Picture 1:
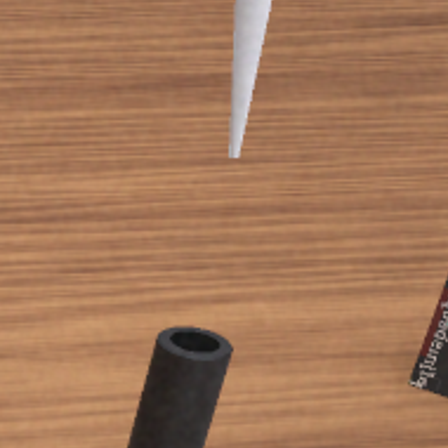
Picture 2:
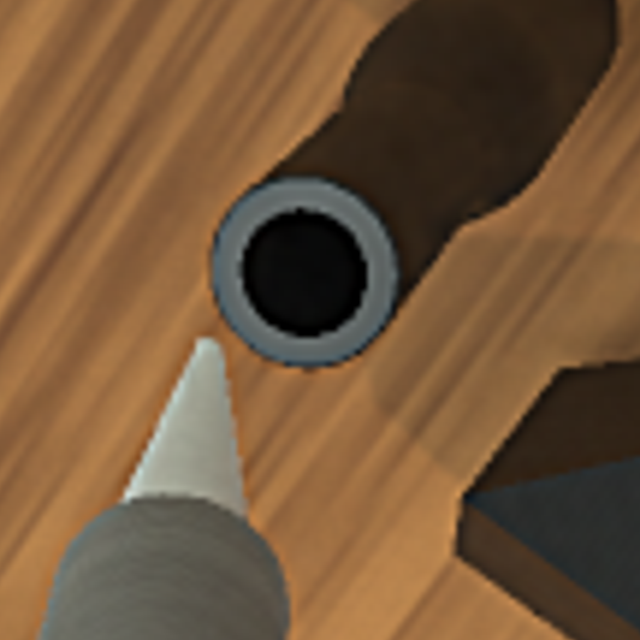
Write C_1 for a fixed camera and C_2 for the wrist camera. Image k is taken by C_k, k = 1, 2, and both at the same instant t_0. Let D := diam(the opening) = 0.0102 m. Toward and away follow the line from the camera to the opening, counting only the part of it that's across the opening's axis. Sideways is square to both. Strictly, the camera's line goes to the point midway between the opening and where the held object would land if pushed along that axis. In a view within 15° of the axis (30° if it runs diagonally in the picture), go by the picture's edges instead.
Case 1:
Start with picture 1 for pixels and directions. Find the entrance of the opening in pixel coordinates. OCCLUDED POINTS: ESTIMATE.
(195, 341)
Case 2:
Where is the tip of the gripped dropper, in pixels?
(233, 156)
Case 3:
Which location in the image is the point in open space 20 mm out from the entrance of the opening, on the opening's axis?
(220, 253)
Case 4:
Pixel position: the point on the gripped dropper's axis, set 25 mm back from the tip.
(250, 24)
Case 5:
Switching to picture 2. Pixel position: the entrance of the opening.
(304, 273)
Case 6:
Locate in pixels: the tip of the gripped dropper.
(208, 352)
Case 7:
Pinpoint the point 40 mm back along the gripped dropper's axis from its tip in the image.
(178, 556)
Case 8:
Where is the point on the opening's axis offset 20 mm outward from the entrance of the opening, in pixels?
(252, 330)
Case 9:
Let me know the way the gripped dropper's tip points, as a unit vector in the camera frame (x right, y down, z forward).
[0.00, -0.44, 0.90]
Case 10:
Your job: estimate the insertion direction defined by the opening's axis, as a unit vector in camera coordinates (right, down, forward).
[0.17, -0.39, 0.90]
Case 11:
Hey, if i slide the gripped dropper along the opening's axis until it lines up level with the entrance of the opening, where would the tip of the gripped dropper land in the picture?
(322, 232)
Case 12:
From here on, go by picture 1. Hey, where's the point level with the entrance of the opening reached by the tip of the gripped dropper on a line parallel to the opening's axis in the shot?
(181, 344)
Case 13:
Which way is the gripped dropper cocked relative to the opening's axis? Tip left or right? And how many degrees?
right, 8°
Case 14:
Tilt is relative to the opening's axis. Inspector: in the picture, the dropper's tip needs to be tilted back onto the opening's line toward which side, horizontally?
Left
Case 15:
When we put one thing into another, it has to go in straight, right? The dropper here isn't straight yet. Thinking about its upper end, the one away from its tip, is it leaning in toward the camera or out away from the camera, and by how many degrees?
Out away from the camera, 6 degrees.
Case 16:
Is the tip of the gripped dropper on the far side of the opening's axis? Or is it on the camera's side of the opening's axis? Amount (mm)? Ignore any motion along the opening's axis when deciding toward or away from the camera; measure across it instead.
camera's side, 2.5 mm
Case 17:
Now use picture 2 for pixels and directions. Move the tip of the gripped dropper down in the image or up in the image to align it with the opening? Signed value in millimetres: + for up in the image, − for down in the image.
-3.3
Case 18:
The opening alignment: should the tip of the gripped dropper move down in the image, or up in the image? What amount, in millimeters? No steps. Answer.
down, 3.3 mm
